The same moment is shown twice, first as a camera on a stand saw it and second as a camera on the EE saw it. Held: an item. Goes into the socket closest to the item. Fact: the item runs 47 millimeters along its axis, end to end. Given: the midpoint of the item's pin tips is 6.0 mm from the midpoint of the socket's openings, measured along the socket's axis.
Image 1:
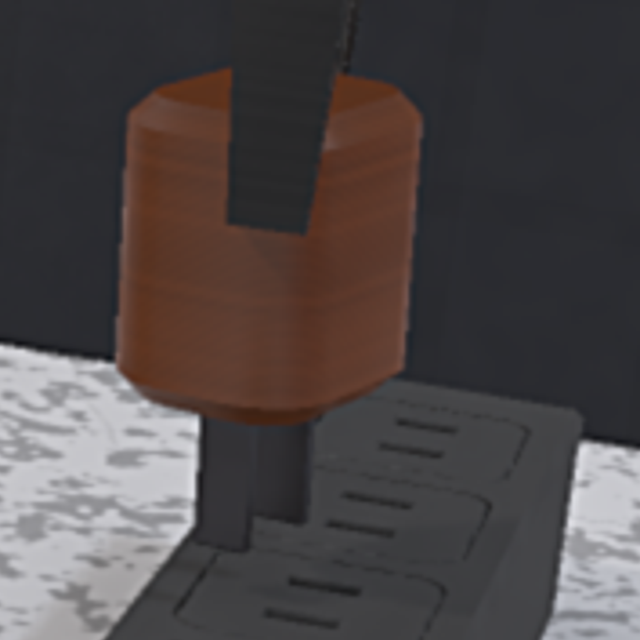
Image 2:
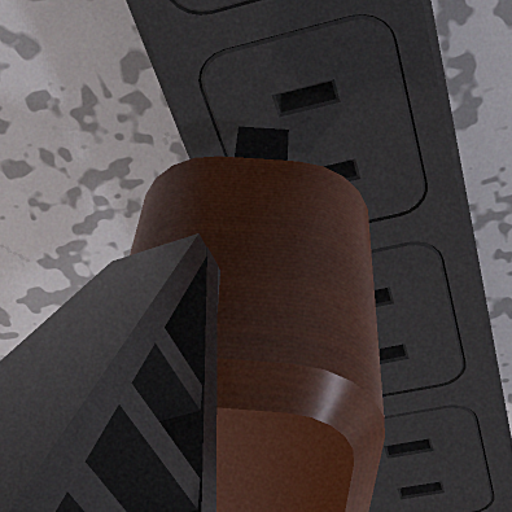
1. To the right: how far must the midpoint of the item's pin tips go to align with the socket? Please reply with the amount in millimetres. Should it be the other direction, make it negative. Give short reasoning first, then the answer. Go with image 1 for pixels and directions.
Tip at [251, 533], socket at [312, 601]
Gap along the axis ≈ 6.0 mm
Pushed straight in, it lands at [244, 587]
Its miss has a component of 69.8 px to the left
Scale that way ≈ 9.34 px/mm
Offset = 69.8 / 9.34 = 7.5 mm
Answer: +7.5
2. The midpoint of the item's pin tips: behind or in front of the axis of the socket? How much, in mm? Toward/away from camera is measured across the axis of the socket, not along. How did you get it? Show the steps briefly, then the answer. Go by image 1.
Image 1: tip at [251, 533], socket at [312, 601]
Image 2: tip at [261, 171], socket at [317, 138]
Let g be the gap along the axis, d the offset away from image 1's camera, and s the offset to the right in image 1
s ≈ -7.5 mm
In image 1 it looks 6.3 mm out along the axis: 0.96 g + 0.3 d = 6.3
In image 2 it looks 3.6 mm out along the axis: 0.53 g - 0.81 d - 0.26 s = 3.6
Solving: g = 6.0 mm, d = 1.9 mm
Answer: 1.9 mm behind
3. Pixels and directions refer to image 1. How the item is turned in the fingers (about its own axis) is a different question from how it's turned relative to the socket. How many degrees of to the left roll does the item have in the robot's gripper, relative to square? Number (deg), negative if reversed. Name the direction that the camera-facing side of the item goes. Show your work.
Across its tip, its midline runs from [225, 528] to [276, 539]
Square in the fingers, that would run from [221, 531] to [280, 536]
So it's rolled about 25° to the left
Answer: +25
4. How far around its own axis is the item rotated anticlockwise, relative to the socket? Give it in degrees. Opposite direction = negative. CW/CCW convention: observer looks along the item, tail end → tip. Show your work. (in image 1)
Across its tip, its midline runs from [225, 528] to [276, 539]
Matched to the socket, that would run from [222, 530] to [279, 537]
So it's rolled about 19° clockwise
Answer: -19
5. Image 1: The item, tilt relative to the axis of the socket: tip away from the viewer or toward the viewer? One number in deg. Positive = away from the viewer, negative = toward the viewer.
+1
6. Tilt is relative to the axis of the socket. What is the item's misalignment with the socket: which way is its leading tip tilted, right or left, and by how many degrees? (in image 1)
Right, 3 degrees
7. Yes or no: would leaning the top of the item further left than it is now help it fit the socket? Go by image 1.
no
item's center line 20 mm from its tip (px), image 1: [262, 351]
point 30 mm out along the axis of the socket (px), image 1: [348, 328]
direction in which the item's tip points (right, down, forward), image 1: [-0.07, 0.93, 0.35]
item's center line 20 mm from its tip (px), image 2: [251, 278]
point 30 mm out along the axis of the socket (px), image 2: [331, 288]
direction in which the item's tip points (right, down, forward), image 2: [0.07, -0.60, 0.79]
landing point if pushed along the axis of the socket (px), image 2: [261, 146]
